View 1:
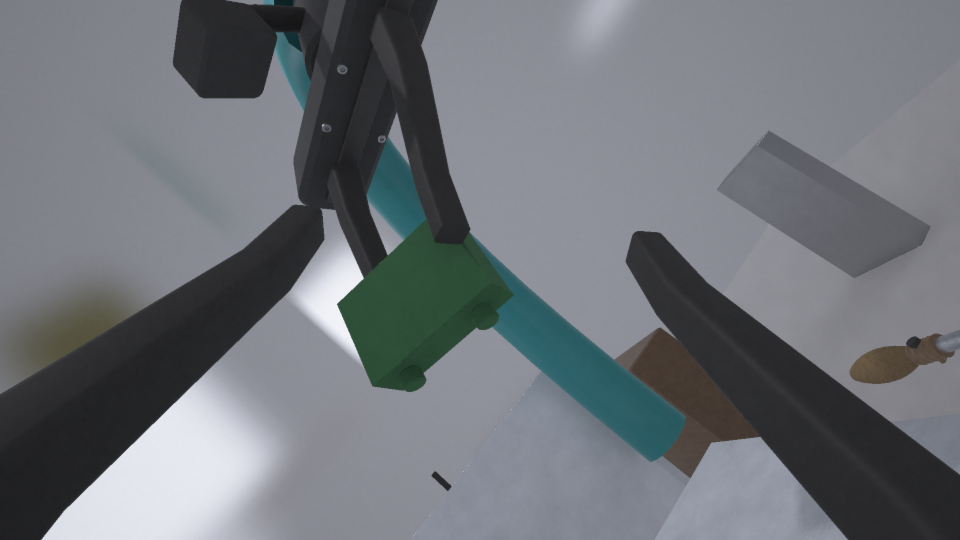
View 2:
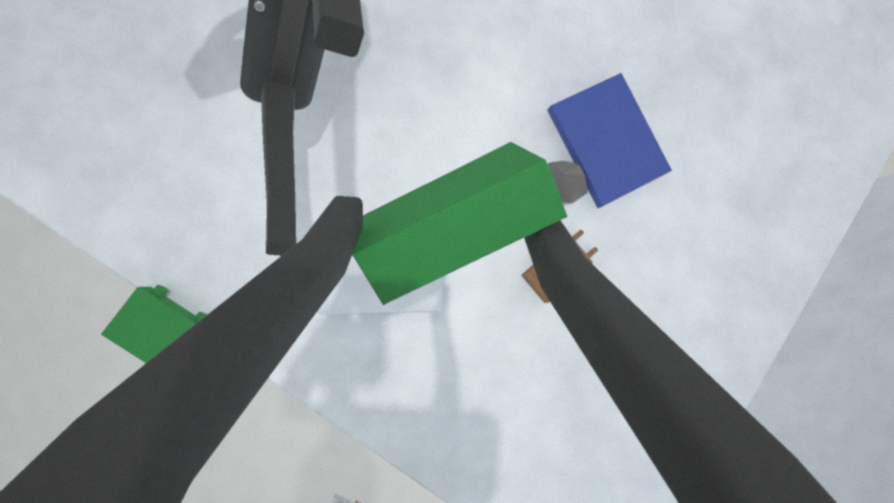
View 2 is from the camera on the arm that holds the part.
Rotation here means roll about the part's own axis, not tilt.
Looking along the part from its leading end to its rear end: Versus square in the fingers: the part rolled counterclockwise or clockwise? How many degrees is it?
clockwise, 30°

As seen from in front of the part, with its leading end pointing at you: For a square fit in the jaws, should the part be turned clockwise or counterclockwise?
counterclockwise

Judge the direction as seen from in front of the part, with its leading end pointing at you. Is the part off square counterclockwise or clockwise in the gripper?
clockwise

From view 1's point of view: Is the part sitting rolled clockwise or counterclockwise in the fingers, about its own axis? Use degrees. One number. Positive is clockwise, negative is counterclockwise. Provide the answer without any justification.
30
